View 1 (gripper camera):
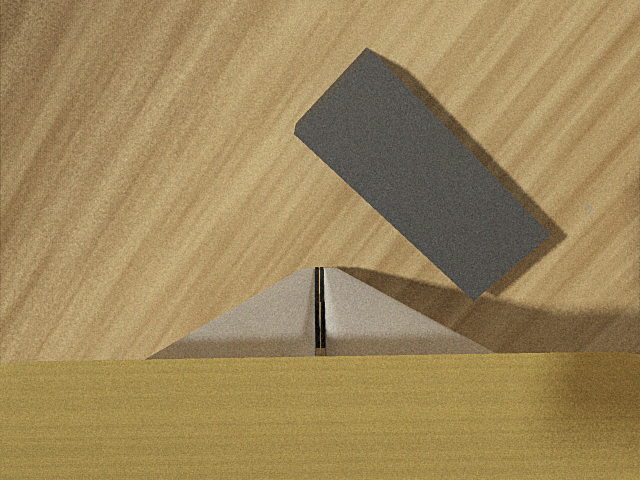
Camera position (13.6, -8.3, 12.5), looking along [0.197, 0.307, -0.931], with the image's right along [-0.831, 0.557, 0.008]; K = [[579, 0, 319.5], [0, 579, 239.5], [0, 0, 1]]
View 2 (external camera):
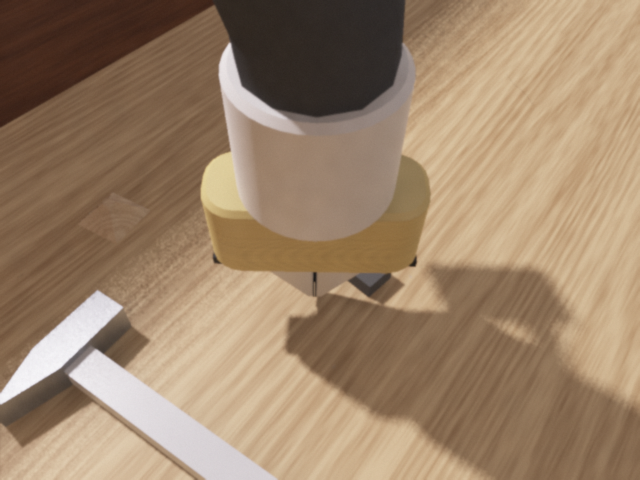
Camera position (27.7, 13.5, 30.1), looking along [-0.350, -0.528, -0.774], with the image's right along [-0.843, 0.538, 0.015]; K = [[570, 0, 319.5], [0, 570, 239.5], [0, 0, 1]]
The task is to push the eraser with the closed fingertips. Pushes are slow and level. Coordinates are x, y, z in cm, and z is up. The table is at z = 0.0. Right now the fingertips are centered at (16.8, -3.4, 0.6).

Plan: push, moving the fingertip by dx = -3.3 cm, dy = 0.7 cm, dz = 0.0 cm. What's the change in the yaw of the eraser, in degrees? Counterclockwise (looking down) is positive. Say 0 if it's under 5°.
29

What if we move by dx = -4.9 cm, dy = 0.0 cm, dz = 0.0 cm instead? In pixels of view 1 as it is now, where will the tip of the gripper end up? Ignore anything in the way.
(510, 171)

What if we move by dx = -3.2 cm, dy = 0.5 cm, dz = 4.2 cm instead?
(514, 323)
